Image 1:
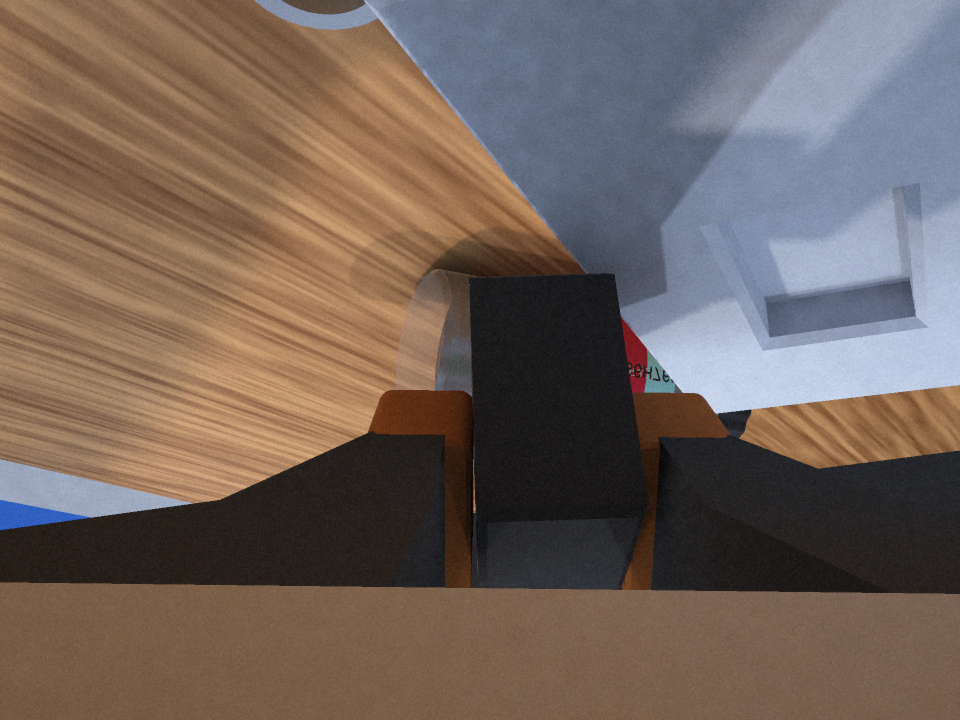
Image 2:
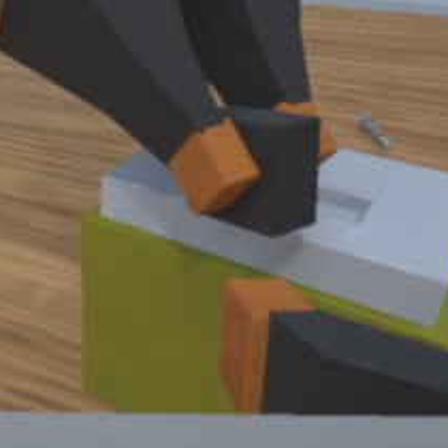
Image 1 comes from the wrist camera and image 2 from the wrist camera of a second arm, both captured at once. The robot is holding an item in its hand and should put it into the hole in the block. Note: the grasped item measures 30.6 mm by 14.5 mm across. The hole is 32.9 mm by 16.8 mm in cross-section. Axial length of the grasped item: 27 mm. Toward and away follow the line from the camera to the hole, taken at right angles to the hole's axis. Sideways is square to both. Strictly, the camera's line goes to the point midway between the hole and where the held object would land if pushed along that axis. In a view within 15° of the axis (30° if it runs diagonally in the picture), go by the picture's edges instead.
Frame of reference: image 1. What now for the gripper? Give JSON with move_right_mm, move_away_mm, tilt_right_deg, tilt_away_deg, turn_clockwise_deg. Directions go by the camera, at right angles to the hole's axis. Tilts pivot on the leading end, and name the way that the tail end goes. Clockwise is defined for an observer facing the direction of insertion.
{"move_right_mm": 31.8, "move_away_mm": -1.8, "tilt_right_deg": -6, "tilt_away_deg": 13, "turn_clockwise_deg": -25}
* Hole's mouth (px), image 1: (826, 282)
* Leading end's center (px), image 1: (534, 357)
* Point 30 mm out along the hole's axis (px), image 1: (863, 567)
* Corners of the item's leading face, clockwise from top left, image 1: (477, 276), (604, 273), (580, 421), (479, 424)
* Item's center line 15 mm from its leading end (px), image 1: (544, 475)
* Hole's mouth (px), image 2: (306, 193)
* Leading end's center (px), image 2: (249, 218)
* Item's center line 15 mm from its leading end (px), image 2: (249, 161)
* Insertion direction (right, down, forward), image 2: [0.02, 0.82, 0.57]
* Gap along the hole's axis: 0.56 cm
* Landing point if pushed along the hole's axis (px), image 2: (246, 236)
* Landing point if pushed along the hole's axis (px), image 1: (534, 311)

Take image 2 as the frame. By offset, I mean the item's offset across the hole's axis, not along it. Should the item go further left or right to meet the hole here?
right
